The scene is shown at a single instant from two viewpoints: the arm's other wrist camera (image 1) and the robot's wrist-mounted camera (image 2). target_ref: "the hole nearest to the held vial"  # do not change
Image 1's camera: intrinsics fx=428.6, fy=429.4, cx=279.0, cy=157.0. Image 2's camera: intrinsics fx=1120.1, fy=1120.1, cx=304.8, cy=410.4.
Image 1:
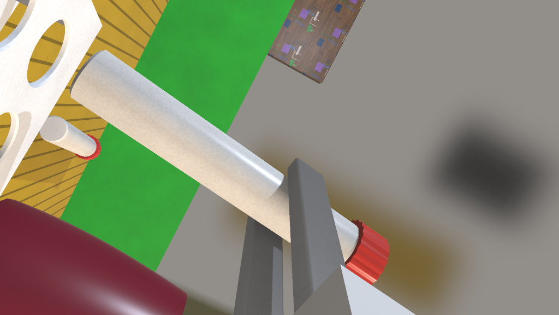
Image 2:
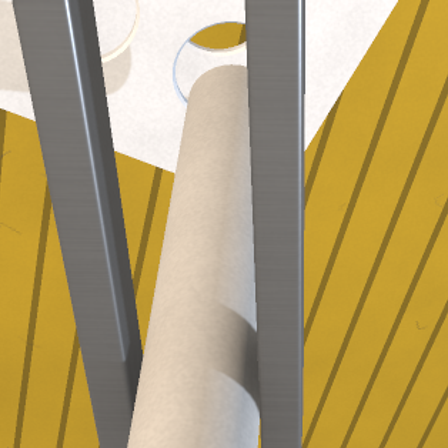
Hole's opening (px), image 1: [51, 53]
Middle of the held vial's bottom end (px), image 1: [86, 72]
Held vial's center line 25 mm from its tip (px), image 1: [156, 119]
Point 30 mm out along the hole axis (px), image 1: [142, 100]
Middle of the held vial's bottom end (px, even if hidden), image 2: [235, 104]
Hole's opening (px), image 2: [230, 75]
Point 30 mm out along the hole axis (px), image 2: [242, 161]
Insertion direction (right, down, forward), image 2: [-0.12, -0.73, 0.67]
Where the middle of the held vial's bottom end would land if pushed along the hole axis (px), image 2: [230, 72]
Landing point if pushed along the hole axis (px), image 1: [50, 53]
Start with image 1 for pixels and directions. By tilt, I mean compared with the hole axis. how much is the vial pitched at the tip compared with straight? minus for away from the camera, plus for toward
+2.8°
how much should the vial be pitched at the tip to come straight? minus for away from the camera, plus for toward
-2.8°
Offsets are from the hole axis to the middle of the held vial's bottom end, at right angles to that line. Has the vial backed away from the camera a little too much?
No
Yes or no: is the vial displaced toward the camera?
Yes
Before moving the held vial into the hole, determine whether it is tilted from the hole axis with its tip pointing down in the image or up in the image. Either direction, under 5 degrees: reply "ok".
Up
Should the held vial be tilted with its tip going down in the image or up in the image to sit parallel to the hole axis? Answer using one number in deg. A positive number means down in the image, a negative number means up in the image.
+7.9
